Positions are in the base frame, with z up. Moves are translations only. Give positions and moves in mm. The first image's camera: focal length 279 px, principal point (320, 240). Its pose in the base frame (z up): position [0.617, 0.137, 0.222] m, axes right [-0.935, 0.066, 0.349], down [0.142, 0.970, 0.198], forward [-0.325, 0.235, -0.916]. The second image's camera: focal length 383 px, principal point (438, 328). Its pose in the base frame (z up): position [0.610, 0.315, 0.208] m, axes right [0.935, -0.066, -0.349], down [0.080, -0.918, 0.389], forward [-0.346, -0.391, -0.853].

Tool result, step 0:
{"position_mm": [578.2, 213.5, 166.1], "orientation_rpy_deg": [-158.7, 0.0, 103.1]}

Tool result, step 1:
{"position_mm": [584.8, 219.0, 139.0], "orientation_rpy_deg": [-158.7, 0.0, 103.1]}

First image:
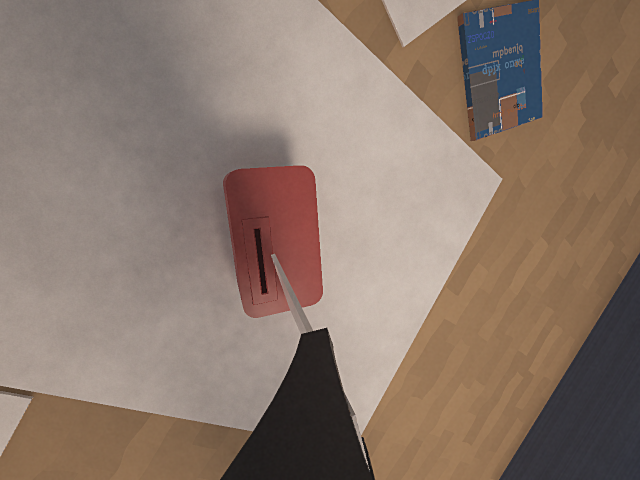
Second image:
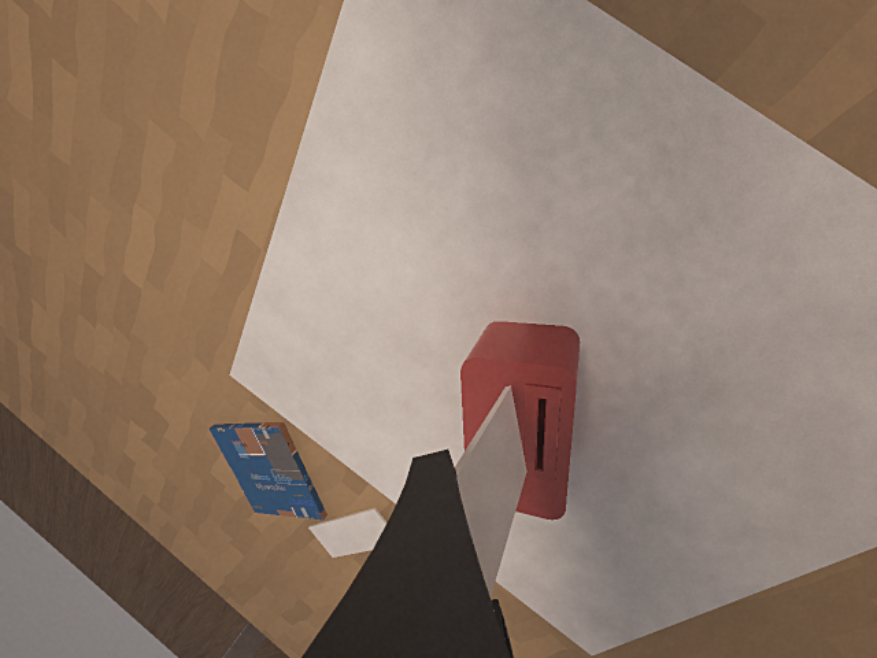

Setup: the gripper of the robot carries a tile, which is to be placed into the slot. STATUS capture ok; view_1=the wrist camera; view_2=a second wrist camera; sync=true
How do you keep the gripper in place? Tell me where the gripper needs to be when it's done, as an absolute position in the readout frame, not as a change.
[584.8, 219.0, 139.0]

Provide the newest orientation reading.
[-158.7, 0.0, 103.1]

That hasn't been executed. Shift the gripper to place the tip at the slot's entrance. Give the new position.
[594.6, 207.8, 127.0]
